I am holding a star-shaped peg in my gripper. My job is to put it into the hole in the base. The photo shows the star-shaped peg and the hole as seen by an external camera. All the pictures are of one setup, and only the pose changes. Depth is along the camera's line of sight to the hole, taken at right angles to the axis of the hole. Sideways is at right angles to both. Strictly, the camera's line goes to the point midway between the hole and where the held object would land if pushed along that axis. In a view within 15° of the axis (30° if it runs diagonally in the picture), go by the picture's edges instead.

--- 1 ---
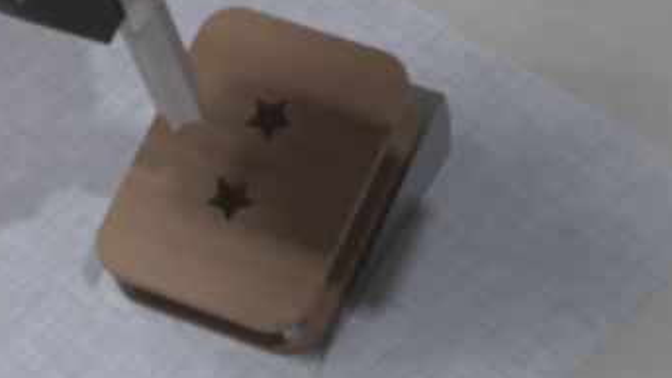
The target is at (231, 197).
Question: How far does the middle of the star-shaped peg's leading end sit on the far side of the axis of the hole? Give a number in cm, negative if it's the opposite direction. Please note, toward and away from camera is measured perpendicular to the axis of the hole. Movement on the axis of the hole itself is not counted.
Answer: 1.12

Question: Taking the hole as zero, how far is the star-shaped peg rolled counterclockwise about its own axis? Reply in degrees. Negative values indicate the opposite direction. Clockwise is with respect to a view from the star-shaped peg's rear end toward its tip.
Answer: -12

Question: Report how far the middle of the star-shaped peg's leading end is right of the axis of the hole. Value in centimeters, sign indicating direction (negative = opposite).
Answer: -0.07

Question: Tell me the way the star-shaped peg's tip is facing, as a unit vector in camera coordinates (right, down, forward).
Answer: [0.17, 0.40, 0.90]

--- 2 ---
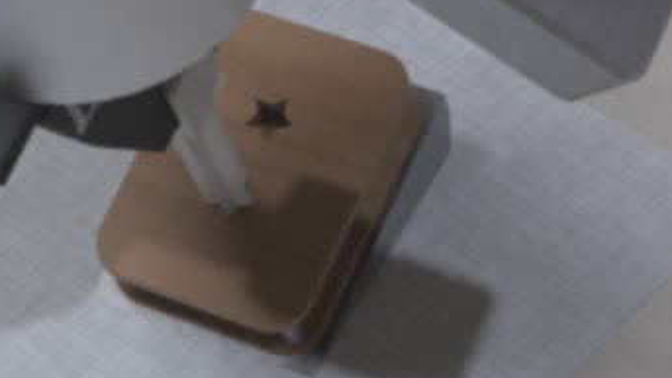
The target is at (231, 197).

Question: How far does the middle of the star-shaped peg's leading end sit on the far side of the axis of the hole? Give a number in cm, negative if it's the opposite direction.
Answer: 0.00

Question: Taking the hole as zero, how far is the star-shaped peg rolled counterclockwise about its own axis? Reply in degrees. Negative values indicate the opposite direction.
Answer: 0

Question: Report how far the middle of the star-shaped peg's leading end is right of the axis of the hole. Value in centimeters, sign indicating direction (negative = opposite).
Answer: 0.00

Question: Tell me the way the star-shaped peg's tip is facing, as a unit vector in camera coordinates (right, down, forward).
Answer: [0.19, 0.36, 0.91]

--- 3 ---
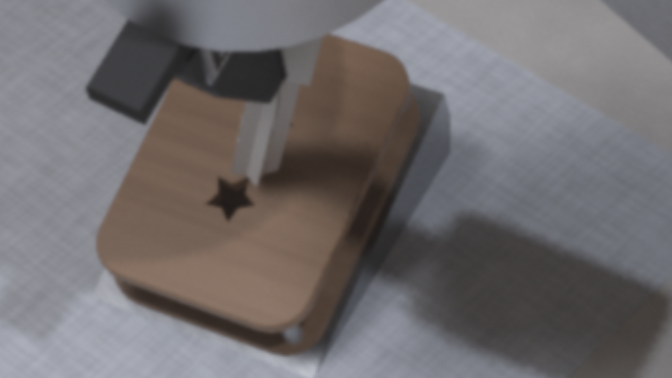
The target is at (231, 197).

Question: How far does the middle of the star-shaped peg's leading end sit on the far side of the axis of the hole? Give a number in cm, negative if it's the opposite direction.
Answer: 0.37

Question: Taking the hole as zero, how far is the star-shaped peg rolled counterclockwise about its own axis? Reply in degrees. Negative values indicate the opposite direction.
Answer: 15

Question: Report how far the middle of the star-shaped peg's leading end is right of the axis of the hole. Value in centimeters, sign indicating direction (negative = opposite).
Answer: 0.84

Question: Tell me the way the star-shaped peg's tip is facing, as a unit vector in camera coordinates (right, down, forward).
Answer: [-0.13, 0.43, 0.89]

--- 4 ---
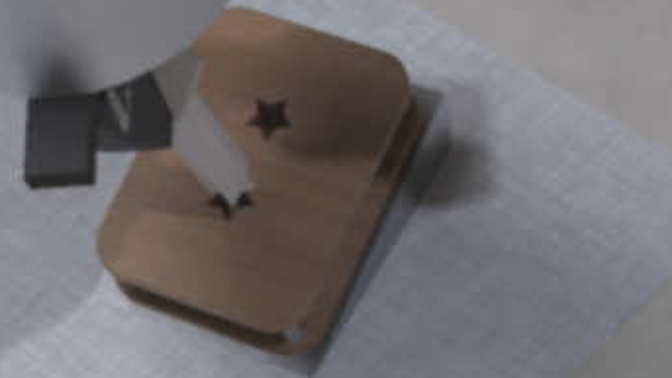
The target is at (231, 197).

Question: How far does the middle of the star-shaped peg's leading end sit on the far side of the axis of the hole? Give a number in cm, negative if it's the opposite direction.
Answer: -0.24

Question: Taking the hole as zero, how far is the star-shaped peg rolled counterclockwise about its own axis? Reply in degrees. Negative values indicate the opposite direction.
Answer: 5

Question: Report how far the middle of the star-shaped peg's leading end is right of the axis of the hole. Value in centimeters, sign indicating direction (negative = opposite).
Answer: 0.22

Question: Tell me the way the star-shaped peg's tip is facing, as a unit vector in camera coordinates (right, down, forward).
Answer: [0.29, 0.33, 0.90]

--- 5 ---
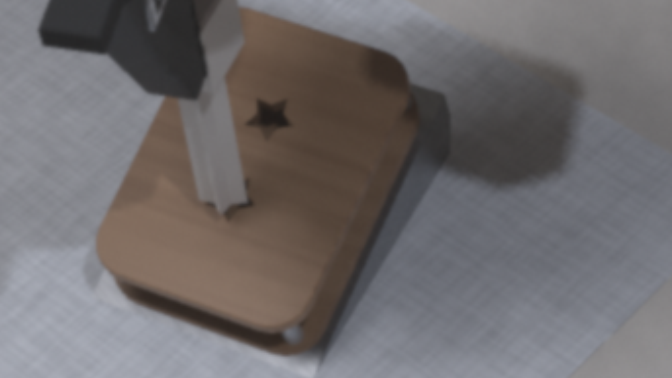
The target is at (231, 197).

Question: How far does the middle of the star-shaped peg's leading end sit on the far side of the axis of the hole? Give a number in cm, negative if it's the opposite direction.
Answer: -0.10

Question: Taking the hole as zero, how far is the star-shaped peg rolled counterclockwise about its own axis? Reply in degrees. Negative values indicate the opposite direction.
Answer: 1

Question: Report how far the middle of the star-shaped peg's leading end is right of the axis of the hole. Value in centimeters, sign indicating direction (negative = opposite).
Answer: -0.13

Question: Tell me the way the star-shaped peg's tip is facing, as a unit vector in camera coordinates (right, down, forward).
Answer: [0.09, 0.53, 0.84]

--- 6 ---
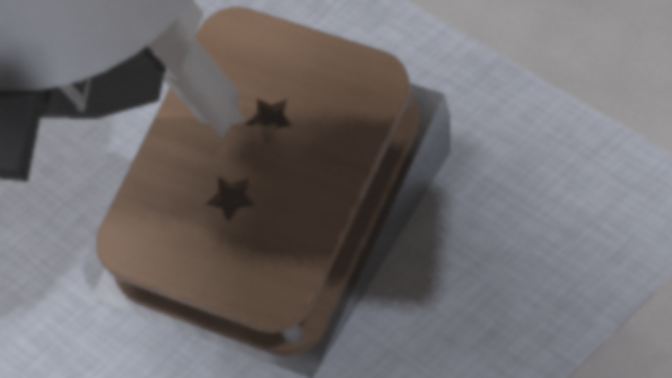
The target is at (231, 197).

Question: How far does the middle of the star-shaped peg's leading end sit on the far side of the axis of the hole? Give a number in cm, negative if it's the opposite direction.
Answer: 1.30

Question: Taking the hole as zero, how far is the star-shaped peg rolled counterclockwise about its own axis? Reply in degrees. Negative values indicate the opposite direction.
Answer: 1

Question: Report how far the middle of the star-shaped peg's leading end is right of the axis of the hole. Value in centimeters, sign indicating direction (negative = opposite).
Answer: 0.77

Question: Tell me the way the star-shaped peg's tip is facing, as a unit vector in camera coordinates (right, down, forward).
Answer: [0.25, 0.24, 0.94]

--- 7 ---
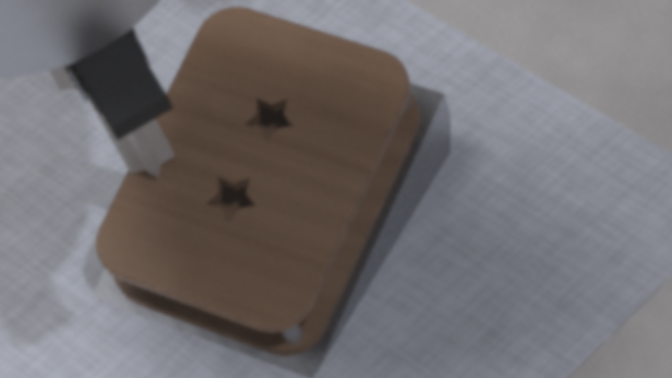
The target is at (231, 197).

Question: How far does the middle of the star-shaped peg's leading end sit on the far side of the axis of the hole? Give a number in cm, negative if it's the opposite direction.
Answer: 2.00

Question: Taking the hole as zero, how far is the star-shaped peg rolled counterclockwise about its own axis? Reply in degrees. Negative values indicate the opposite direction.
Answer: 26

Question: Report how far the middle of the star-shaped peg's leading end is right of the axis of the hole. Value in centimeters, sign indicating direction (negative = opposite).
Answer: -1.32

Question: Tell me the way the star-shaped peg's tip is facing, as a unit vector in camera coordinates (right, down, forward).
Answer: [0.18, 0.38, 0.91]
